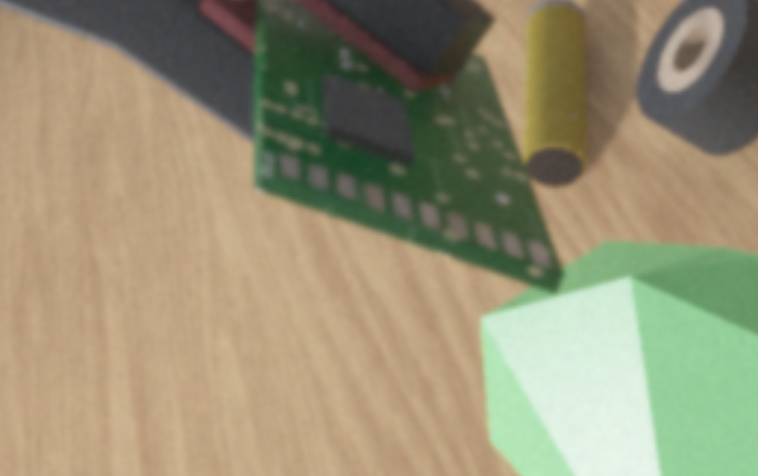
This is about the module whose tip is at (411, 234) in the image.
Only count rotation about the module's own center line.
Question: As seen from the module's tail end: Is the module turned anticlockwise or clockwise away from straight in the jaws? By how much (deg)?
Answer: Clockwise, 11.4°

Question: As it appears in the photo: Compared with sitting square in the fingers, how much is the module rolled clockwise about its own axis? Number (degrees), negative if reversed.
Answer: -11.4

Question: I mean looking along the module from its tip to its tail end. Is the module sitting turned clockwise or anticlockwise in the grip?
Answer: Anticlockwise

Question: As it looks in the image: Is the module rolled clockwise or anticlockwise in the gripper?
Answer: Anticlockwise
